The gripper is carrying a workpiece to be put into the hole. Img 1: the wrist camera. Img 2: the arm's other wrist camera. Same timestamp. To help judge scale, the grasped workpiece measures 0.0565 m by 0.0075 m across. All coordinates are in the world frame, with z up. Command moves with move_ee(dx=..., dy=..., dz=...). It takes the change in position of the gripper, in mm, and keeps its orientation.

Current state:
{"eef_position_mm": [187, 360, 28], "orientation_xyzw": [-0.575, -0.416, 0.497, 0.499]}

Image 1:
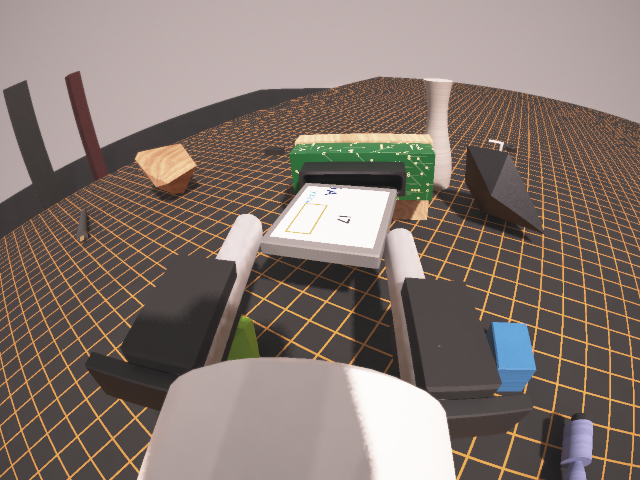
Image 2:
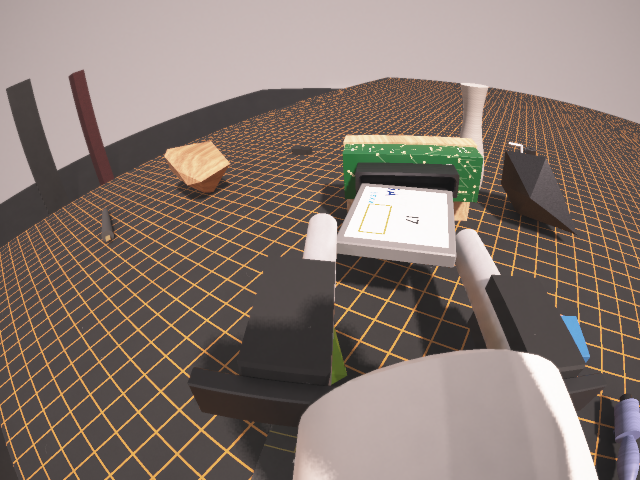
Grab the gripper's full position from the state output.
[187, 360, 28]
